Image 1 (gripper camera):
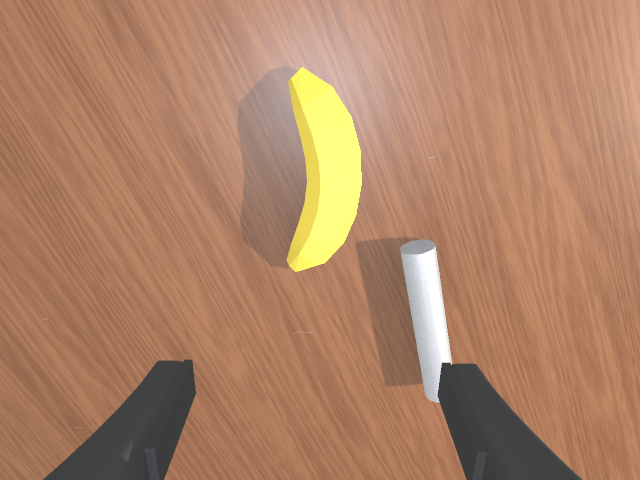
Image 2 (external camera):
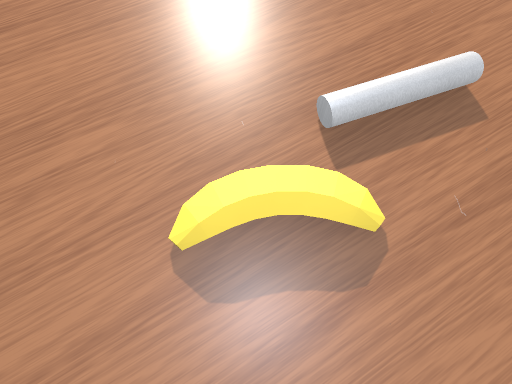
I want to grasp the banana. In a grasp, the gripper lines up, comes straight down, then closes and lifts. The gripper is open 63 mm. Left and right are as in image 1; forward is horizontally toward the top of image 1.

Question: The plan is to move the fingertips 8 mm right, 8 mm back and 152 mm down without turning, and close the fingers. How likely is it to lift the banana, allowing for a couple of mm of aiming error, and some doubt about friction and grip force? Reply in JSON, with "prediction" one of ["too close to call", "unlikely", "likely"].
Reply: {"prediction": "too close to call"}

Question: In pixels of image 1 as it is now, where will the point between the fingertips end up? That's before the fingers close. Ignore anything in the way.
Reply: [333, 216]

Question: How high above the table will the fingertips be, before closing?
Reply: 19 mm

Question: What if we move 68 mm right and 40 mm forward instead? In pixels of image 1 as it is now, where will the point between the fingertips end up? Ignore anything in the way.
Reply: [616, 231]

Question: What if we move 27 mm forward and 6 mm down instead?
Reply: [316, 272]

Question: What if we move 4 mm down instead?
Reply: [317, 367]
